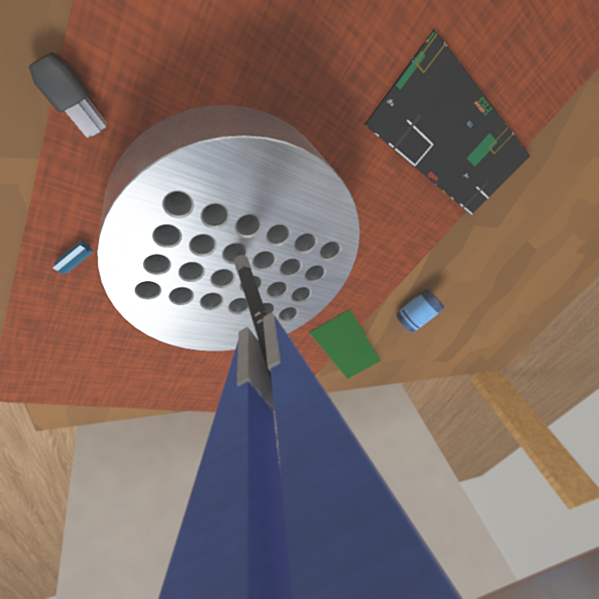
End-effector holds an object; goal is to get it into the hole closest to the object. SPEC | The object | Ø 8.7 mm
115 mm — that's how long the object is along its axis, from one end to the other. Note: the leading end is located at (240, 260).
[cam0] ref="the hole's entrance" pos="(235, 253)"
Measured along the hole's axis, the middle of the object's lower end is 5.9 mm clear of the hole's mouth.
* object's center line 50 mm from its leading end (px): (260, 319)
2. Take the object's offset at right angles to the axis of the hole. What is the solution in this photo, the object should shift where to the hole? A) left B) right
A
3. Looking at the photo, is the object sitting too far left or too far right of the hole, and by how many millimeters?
Too far right, 2.1 mm
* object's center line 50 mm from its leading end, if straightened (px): (260, 319)
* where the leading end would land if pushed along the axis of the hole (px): (238, 254)
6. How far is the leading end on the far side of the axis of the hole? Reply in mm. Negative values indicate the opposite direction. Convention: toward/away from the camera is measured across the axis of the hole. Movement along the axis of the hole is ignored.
1.2
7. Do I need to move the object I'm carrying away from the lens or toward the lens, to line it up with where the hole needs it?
I need to move it toward the lens.
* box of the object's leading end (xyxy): [235, 255, 246, 264]
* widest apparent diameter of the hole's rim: 23 px
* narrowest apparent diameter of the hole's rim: 18 px
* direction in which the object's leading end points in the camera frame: [-0.29, -0.68, 0.67]
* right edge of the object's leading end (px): (246, 258)
